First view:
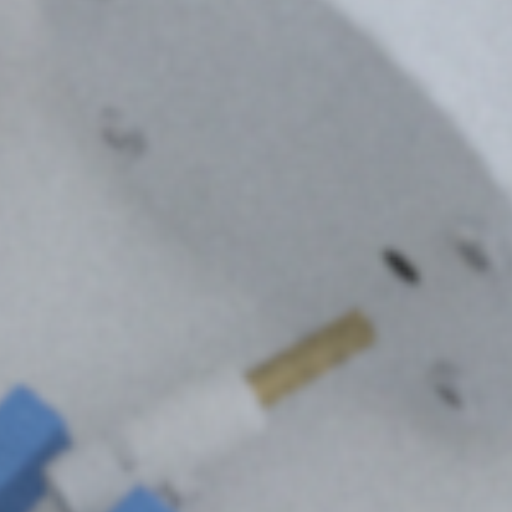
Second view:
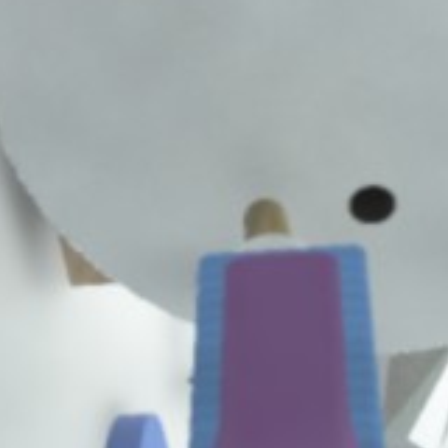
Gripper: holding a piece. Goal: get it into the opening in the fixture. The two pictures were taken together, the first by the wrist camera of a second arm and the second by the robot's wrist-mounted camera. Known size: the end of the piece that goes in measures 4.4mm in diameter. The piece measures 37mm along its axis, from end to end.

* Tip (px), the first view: (365, 325)
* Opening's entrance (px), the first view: (401, 266)
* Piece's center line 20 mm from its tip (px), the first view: (206, 420)
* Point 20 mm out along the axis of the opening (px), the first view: (270, 407)
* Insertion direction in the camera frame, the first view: [0.65, -0.65, 0.39]
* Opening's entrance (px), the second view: (372, 205)
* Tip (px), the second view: (265, 218)
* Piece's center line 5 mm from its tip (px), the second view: (267, 237)
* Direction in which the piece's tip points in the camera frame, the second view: [-0.04, -0.47, 0.88]
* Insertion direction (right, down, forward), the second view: [0.01, -0.68, 0.73]
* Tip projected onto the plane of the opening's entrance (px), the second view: (265, 199)
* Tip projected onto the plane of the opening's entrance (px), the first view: (384, 304)
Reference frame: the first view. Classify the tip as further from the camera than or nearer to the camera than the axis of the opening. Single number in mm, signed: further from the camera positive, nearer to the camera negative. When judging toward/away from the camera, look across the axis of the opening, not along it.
10.9
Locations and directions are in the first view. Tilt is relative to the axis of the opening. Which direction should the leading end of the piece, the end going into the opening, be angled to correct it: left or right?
left
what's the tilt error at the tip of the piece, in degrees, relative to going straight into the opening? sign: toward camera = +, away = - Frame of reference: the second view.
-15°
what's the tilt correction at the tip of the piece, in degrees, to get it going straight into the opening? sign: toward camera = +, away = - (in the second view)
+15°
